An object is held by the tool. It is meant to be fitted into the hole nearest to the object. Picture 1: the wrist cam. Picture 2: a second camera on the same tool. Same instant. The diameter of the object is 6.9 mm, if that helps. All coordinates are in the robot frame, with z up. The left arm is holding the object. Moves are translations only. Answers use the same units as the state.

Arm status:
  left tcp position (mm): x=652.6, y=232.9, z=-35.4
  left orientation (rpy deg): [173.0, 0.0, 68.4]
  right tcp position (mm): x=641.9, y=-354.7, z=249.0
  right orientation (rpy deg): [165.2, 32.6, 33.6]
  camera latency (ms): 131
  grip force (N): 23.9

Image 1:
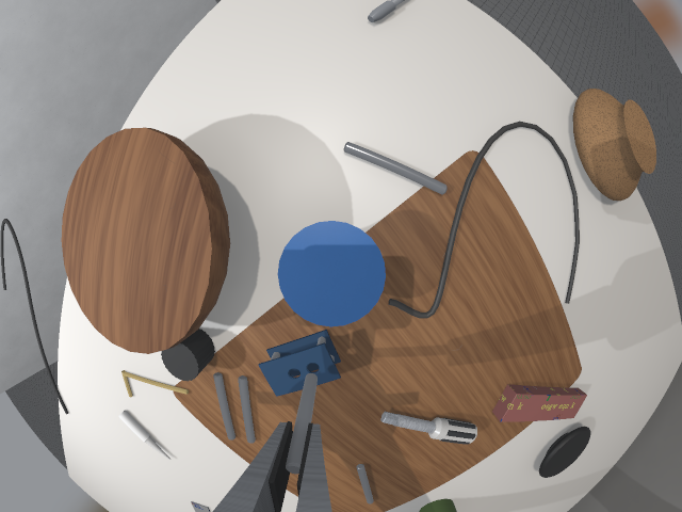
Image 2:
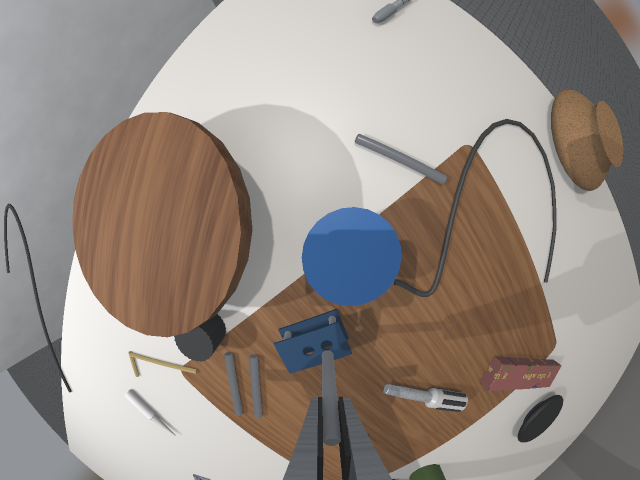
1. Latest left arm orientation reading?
[173.0, 0.0, 68.4]
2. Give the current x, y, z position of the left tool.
x=652.6, y=232.9, z=-35.4
